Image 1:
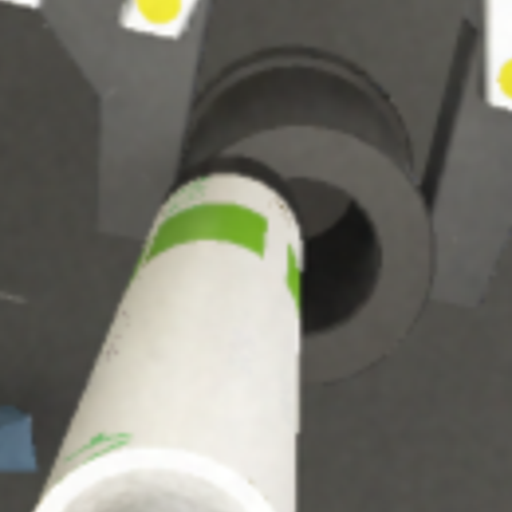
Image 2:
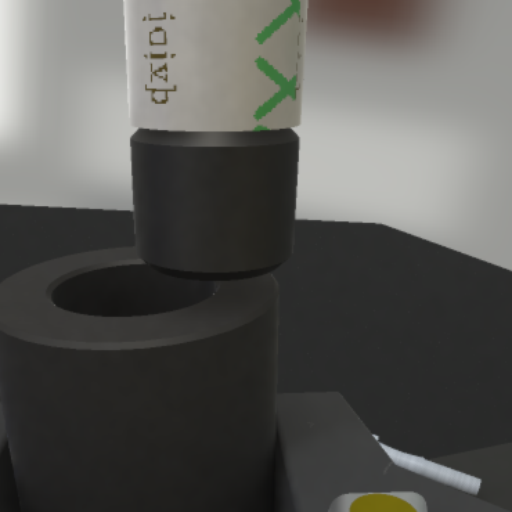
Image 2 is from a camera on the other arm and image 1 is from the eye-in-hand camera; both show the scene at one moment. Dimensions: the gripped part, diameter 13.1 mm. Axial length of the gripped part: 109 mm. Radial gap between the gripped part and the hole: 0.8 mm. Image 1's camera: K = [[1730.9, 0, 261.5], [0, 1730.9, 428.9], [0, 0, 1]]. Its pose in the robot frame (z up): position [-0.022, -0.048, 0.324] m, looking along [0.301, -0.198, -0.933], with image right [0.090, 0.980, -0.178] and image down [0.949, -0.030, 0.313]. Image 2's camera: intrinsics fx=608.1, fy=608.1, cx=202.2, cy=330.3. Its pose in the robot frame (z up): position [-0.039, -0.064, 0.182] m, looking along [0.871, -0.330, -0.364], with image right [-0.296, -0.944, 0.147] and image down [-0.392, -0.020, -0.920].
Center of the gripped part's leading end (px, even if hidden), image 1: [230, 223]
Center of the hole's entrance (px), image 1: [300, 258]
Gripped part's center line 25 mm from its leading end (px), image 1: [217, 289]
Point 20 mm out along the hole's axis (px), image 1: [305, 313]
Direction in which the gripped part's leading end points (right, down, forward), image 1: [0.03, -0.32, 0.95]
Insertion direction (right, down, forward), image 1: [0.00, -0.32, 0.95]
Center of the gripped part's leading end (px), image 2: [214, 260]
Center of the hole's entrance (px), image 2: [134, 284]
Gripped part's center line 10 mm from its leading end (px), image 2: [214, 135]
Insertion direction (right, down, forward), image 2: [0.03, 0.92, 0.40]
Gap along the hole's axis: 2.8 mm
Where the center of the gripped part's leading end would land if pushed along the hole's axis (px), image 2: [214, 291]
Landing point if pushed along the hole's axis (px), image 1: [231, 217]

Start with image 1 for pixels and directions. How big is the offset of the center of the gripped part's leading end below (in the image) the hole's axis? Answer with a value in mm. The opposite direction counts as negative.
-4.0

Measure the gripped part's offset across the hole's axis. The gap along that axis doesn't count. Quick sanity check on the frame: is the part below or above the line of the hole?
Above

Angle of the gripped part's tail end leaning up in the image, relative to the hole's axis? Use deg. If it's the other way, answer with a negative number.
0

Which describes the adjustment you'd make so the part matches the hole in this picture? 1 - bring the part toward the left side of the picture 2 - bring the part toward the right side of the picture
2

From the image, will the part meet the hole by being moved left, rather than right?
No

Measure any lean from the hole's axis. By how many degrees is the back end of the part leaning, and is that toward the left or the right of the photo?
2°, toward the left.
